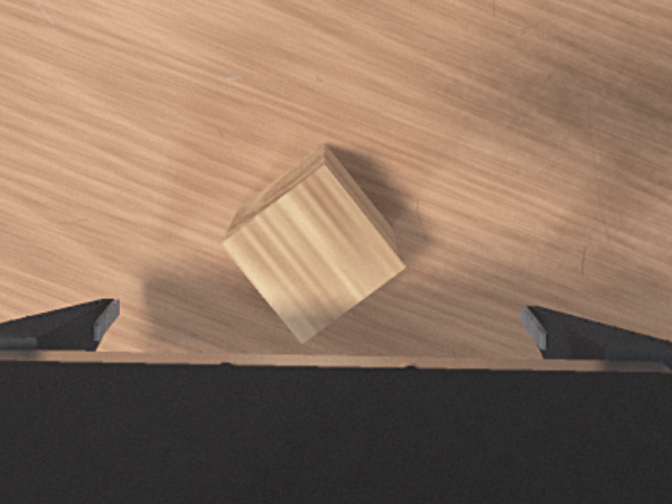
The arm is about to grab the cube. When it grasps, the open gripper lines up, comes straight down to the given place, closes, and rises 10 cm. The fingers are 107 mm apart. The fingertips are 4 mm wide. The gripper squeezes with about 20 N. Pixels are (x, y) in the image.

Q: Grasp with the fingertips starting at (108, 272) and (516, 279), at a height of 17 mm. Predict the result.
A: It slips out as the fingers close.
